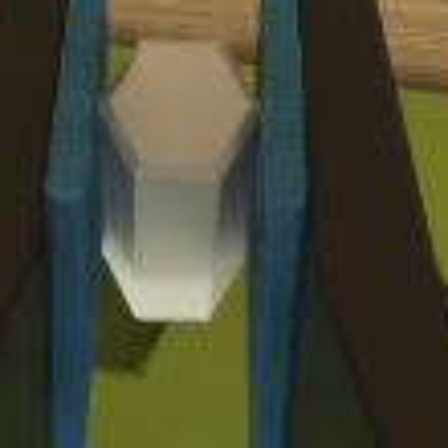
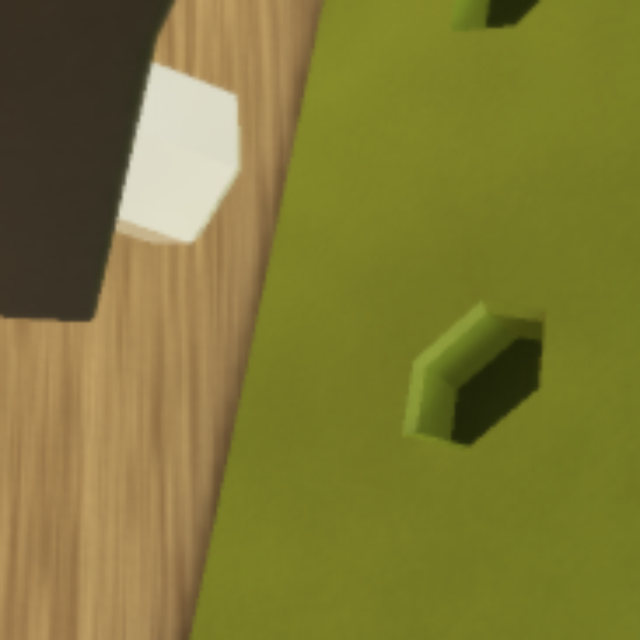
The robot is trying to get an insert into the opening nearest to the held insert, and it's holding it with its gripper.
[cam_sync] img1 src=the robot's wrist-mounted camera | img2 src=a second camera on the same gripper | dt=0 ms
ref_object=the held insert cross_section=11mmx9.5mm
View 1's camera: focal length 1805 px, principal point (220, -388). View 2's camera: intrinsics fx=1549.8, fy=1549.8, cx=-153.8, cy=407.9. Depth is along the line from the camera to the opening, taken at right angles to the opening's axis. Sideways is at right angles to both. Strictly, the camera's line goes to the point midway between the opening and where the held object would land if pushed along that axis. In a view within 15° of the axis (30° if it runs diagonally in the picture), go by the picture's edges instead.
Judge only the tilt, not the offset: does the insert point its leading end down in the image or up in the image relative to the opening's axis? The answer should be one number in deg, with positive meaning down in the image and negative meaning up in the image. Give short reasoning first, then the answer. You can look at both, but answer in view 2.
Leading end at (200, 174)
10 mm back along its center line: (63, 123)
If it were straight, that would be at (80, 86)
The difference has a component of 40.1 px down in the image
At about 16.81 px/mm, that's 40.1 / 16.81 = 2.4 mm
Its rear end leans asin(2.4 / 10) = 14° that way, so its leading end points up in the image
Final answer: -14
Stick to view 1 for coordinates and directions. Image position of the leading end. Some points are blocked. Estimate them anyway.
(174, 259)
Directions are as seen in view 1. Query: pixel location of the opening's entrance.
(115, 309)
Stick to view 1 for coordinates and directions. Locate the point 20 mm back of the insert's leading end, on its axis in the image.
(177, 164)
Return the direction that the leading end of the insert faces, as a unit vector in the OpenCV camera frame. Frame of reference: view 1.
[-0.03, 0.61, 0.79]
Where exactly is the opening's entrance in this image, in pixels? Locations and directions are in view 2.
(472, 373)
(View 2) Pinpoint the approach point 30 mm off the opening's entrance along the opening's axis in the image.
(151, 136)
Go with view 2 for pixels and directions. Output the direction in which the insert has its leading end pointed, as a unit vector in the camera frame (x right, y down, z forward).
[0.91, 0.26, 0.32]
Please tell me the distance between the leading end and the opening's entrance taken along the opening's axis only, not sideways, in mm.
25.8
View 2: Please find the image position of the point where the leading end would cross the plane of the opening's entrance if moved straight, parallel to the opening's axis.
(472, 374)
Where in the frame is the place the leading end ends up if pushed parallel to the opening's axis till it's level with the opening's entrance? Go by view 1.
(115, 308)
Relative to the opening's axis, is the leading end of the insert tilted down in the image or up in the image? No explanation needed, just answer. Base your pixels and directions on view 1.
down
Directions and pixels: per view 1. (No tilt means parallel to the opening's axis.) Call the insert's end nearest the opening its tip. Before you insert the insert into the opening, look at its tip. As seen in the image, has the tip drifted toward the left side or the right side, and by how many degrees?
The right side, 11 degrees
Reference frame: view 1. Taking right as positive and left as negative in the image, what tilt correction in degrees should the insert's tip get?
-11°
